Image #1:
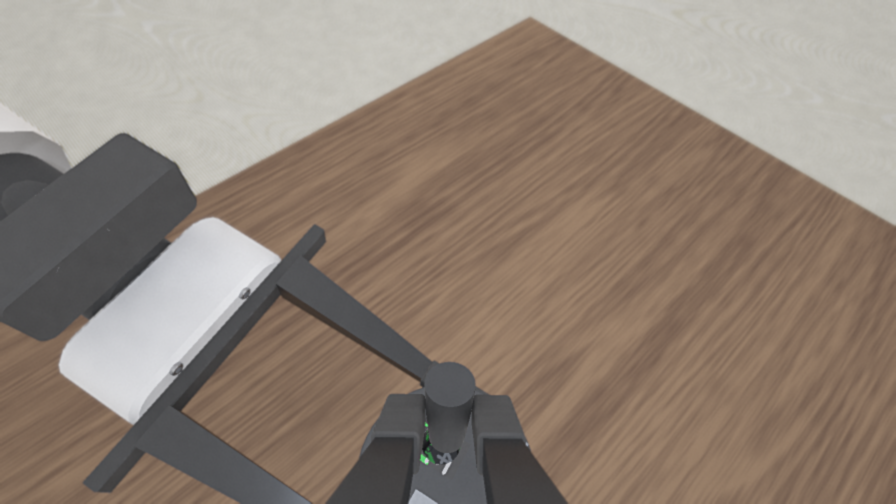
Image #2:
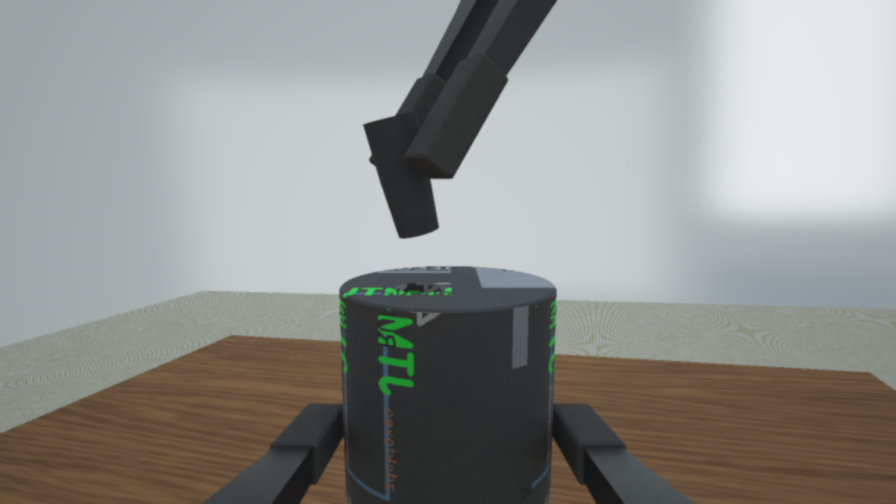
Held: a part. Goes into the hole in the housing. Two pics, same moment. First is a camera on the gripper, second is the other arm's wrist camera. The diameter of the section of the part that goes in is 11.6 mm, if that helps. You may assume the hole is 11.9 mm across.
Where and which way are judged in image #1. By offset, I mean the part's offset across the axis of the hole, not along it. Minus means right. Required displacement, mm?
2 mm
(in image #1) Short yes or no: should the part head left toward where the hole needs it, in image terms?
Yes
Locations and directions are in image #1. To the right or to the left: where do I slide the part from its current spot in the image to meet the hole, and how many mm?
To the left, 2 mm
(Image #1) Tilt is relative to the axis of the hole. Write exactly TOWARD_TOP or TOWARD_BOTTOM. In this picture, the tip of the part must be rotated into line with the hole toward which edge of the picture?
TOWARD_TOP
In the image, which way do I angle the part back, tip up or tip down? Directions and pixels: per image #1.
Tip up
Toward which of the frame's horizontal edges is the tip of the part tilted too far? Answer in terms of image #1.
Toward the bottom edge
